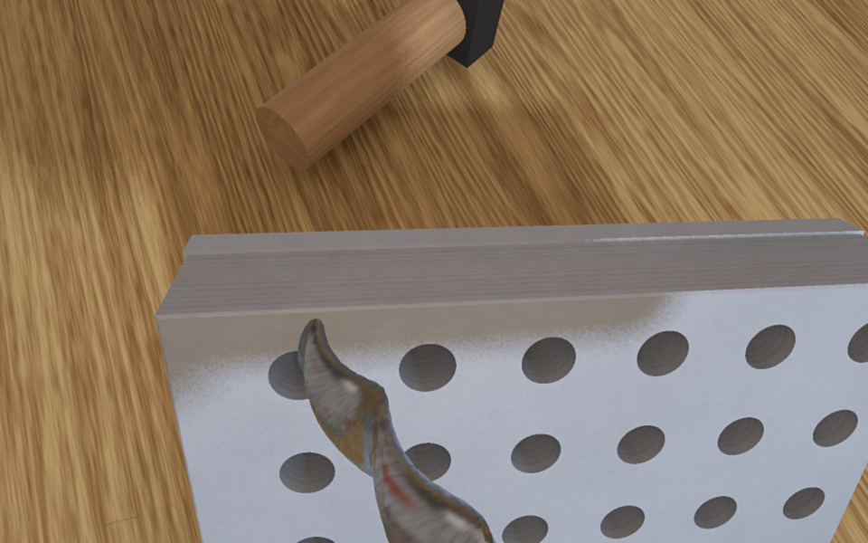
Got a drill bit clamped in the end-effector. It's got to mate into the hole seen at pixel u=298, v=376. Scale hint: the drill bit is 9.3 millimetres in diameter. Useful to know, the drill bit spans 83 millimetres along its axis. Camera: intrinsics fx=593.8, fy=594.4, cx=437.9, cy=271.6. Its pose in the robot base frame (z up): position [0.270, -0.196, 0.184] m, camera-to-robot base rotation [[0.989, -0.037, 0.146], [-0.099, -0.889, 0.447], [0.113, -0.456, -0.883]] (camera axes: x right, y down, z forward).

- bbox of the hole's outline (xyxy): [267, 350, 329, 400]

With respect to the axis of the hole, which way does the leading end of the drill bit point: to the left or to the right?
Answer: left

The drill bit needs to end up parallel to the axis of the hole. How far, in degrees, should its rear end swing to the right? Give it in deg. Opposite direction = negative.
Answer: -21

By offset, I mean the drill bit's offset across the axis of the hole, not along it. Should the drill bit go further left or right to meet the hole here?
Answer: left

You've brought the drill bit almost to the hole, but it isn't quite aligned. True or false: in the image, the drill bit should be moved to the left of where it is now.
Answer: True
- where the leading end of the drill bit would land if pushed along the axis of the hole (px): (312,329)
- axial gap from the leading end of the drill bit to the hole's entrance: 4.7 mm

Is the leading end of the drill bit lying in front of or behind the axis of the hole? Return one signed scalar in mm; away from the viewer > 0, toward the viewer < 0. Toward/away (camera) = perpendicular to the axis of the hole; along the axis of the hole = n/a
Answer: -9.0

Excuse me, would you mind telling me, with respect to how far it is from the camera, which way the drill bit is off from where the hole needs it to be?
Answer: Too near the camera

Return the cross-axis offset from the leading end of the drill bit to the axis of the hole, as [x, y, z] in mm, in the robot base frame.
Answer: [-2.8, -5.2, -7.0]

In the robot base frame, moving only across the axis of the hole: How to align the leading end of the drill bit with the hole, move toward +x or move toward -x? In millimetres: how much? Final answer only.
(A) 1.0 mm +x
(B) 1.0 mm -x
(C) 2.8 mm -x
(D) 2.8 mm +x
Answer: C

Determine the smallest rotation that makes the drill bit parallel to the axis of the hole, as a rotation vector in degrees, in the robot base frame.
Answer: [0, -13, -17]
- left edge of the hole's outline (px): (267,374)
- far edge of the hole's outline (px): (296,400)

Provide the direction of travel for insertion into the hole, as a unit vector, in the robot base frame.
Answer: [0.00, 0.80, -0.60]
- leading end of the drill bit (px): (311,345)
